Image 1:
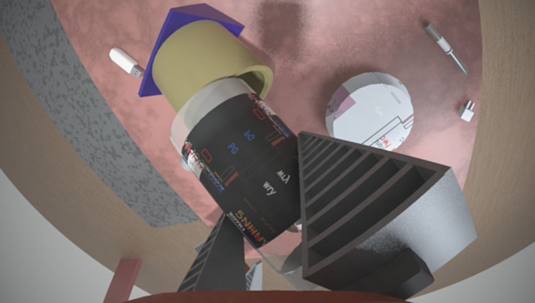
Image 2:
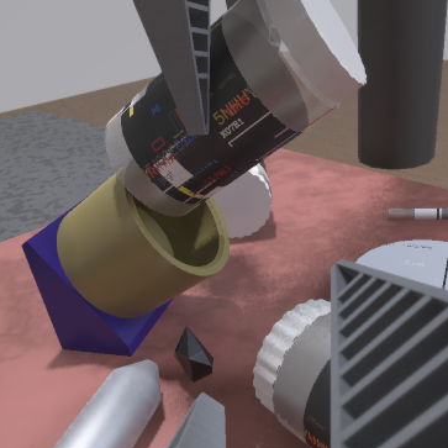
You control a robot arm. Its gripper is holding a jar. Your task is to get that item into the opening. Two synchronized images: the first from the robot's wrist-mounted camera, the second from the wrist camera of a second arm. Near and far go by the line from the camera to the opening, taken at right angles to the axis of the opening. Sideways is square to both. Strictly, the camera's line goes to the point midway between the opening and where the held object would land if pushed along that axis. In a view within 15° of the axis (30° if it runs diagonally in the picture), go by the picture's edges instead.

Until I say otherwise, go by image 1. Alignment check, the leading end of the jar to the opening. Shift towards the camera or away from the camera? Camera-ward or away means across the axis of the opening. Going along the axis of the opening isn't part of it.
Away
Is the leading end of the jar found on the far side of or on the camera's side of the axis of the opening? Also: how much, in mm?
Camera's side, 21 mm
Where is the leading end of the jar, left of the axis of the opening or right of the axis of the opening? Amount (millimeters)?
Left, 15 mm
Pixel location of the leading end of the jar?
(208, 112)
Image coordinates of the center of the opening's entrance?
(234, 105)
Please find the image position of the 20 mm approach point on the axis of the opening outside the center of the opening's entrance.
(252, 126)
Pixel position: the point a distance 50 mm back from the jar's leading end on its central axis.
(264, 178)
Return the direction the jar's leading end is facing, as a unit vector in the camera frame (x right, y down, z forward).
[-0.65, -0.74, 0.18]
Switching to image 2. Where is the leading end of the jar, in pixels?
(150, 168)
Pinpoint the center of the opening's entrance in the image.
(181, 213)
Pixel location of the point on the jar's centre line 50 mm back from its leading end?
(225, 107)
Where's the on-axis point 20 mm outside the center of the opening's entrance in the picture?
(209, 193)
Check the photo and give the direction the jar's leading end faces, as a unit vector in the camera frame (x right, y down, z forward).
[-0.77, 0.40, 0.50]
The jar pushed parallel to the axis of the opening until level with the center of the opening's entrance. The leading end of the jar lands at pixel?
(147, 170)
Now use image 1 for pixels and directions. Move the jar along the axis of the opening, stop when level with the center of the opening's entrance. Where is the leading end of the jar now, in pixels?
(206, 109)
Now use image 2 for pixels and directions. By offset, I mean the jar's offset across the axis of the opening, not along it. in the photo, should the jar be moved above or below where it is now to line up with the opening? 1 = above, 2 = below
2
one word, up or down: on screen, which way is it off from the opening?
up
